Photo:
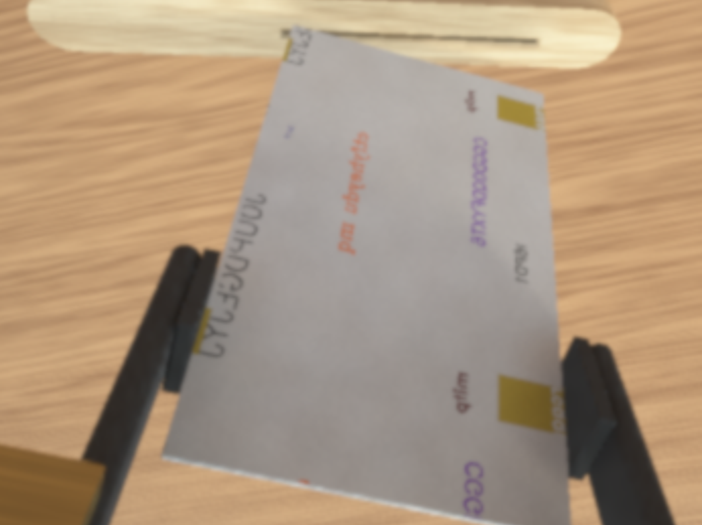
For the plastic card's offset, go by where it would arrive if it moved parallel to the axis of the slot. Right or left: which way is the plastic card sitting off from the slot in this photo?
right

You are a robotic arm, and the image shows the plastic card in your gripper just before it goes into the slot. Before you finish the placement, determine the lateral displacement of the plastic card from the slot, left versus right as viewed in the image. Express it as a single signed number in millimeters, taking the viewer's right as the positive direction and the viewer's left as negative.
+1.1 mm

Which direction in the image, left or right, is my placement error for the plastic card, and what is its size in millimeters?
Right, 1.1 mm

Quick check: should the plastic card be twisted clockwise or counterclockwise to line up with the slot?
counterclockwise

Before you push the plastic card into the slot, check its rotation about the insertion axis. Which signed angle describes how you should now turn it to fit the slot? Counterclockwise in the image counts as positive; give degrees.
+11°

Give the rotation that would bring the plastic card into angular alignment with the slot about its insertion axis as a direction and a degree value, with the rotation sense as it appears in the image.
anticlockwise 11 deg

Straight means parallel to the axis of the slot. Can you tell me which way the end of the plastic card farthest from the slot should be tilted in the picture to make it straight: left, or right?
Right

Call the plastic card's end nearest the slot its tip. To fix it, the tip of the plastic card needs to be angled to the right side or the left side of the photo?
It needs to be angled to the left side.

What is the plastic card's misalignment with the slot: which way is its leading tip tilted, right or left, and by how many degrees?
Right, 8 degrees
